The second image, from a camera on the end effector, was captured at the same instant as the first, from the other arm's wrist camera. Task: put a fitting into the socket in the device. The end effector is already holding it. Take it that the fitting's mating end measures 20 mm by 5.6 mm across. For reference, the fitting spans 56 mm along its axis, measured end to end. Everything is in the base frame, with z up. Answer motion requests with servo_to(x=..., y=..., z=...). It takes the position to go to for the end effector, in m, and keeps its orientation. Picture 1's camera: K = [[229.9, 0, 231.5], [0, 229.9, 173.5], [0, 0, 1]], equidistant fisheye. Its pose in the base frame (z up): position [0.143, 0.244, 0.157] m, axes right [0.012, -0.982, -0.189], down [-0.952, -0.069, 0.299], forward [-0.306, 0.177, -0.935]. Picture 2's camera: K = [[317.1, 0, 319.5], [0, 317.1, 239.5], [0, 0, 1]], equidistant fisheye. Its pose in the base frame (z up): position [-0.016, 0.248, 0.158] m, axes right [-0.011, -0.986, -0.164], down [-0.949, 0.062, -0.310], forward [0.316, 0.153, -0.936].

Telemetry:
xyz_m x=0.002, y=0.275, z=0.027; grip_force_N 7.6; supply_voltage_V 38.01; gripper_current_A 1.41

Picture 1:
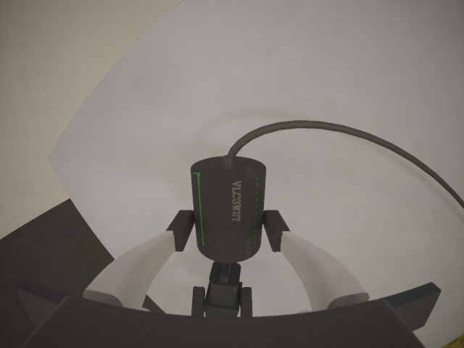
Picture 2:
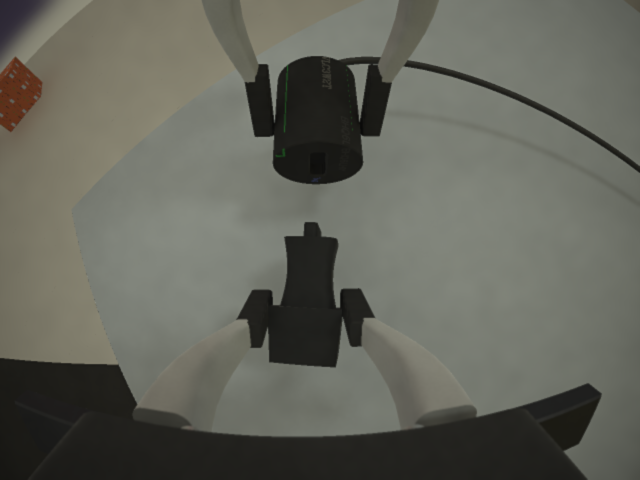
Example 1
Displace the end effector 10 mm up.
servo_to(x=0.002, y=0.275, z=0.037)
